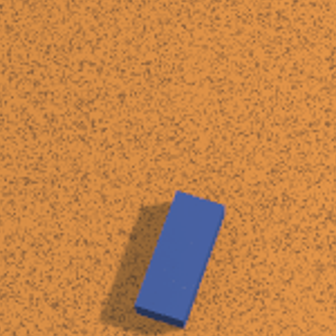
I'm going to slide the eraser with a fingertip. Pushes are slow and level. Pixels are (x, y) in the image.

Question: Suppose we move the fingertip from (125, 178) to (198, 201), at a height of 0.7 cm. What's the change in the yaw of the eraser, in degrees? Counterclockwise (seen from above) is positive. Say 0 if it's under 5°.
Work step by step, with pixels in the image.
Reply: In the image, it goes mostly right.
The center of mass is at (180, 259).
The push's line passes above the center of mass.
Pushing right, above the center of mass, turns it clockwise.
Answer: -27
